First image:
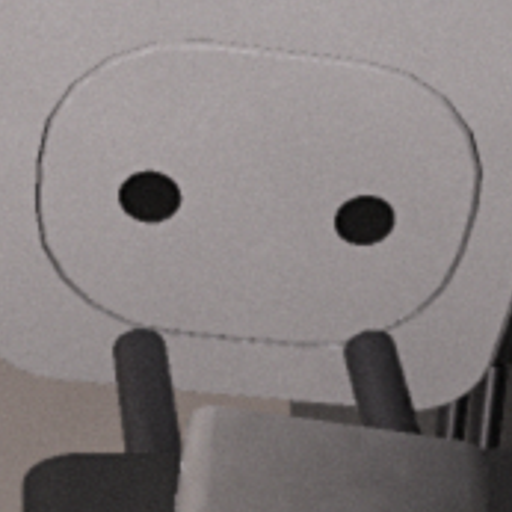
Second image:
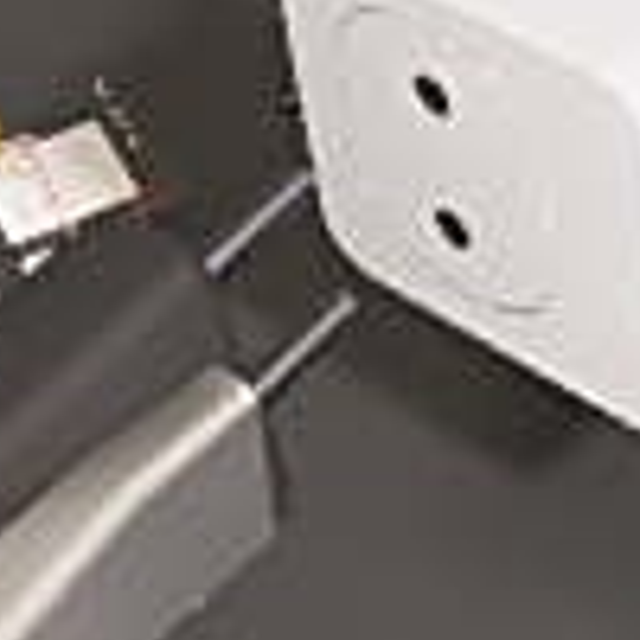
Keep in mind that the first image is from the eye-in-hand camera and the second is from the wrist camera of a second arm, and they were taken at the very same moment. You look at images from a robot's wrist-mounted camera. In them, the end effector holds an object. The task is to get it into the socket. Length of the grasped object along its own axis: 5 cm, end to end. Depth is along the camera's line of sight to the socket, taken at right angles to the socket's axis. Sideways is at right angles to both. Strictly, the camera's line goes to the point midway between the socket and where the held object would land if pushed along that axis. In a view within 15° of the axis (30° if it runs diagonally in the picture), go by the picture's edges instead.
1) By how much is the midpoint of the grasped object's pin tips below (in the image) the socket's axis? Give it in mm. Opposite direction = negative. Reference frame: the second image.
-1.2

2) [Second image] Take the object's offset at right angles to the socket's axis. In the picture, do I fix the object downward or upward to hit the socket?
Fix it downward in the picture.

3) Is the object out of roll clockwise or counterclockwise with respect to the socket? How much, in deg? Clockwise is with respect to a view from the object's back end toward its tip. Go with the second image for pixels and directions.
Counterclockwise, 1°

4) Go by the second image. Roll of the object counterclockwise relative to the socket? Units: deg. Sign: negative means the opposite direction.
+1

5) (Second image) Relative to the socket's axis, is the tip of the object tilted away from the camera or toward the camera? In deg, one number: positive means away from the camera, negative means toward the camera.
-5

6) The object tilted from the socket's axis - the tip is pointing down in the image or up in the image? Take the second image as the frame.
Up

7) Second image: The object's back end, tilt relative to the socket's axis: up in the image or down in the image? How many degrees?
Down, 5°
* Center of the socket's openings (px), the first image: (258, 209)
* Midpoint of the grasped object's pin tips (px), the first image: (255, 345)
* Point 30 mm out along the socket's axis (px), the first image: (269, 458)
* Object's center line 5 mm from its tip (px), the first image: (264, 387)
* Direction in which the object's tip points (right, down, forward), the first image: [-0.16, -0.79, 0.59]
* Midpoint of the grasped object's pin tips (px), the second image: (327, 239)
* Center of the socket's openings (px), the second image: (442, 163)
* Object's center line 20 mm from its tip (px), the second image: (193, 367)
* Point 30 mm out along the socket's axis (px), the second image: (240, 323)
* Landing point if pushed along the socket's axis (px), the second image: (434, 155)
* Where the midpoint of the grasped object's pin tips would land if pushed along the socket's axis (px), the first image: (250, 219)
